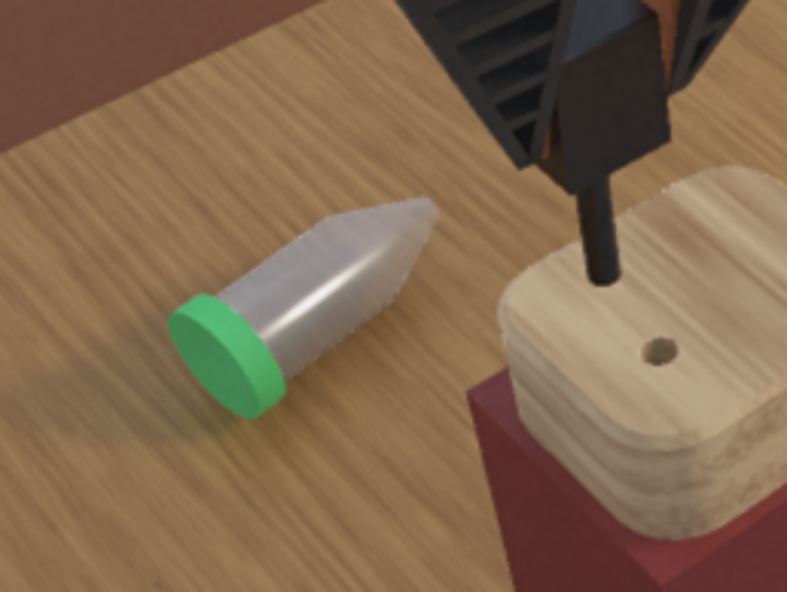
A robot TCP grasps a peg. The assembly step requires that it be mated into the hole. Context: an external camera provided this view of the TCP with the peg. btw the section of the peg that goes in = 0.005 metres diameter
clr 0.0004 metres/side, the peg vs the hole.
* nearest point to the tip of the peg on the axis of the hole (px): (644, 247)
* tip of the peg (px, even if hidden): (604, 276)

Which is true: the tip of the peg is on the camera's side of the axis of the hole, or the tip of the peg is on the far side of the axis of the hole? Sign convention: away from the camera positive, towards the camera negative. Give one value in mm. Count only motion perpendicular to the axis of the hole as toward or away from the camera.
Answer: -4.7

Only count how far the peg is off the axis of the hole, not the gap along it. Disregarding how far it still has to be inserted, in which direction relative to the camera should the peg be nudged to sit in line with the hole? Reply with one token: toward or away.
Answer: away
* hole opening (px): (659, 350)
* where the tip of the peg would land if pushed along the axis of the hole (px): (621, 379)
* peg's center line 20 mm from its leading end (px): (590, 175)

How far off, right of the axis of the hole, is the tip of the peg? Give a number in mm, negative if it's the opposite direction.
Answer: -6.3

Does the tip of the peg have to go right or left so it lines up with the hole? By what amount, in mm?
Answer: 6.3 mm right
